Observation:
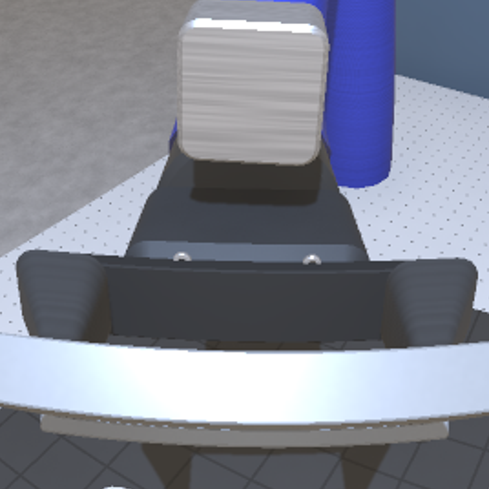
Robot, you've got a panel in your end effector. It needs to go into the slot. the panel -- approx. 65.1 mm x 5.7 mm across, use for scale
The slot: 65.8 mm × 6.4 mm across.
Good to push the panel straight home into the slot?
Yes. It's lined up and straight, so guide it straight in.
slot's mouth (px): (244, 412)
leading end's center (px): (244, 413)
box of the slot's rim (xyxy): [57, 382, 432, 422]
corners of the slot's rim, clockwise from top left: (60, 382), (430, 388), (432, 422), (57, 416)
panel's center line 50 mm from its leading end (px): (244, 397)

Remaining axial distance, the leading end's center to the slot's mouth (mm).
Hard to tell from nearly end-on: roughly 2 to 15 mm. A side view would help.
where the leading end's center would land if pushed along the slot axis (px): (244, 414)
